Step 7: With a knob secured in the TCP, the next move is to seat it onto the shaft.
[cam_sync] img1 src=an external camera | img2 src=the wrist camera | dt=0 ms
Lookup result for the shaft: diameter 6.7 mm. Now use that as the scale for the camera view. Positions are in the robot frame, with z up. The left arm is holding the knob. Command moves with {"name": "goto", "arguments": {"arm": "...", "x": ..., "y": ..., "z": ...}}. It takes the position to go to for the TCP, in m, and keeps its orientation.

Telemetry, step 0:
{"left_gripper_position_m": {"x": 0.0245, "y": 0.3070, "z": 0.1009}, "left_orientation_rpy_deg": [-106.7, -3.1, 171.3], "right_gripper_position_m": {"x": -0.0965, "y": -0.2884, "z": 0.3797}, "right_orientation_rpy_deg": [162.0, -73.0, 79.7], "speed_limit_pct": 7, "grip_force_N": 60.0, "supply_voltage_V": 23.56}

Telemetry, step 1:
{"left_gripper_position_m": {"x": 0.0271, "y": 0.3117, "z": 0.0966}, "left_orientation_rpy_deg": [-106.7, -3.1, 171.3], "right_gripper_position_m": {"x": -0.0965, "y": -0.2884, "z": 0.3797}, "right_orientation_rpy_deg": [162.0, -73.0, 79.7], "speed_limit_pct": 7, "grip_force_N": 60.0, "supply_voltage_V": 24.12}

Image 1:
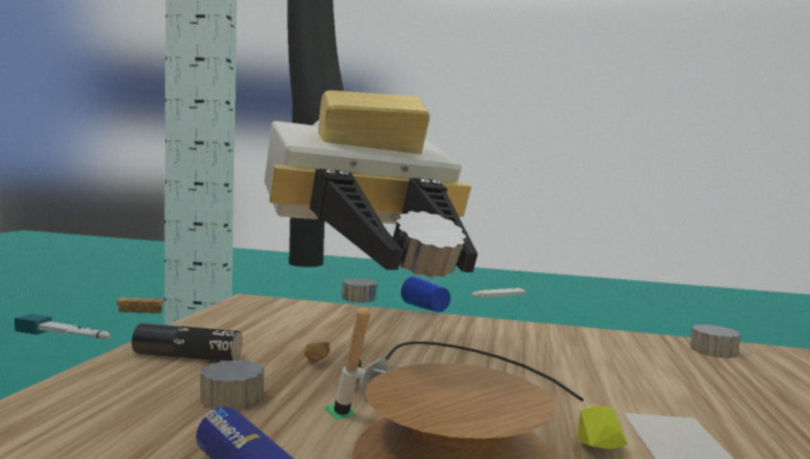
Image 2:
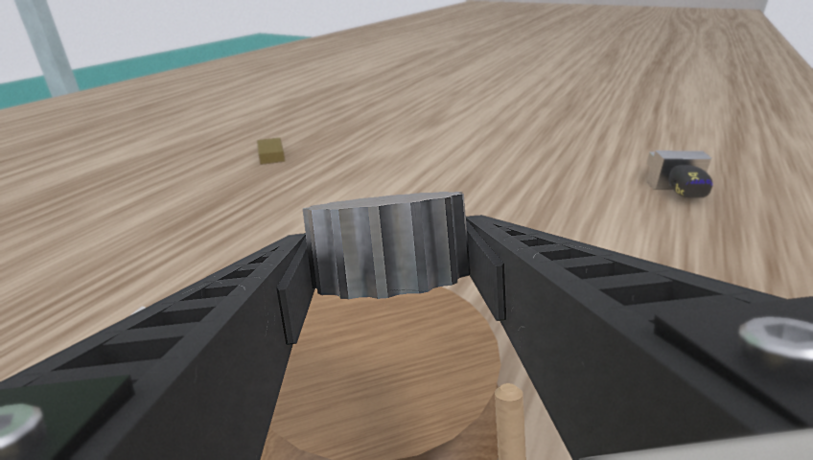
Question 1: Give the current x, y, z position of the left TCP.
{"x": 0.0271, "y": 0.3117, "z": 0.0966}
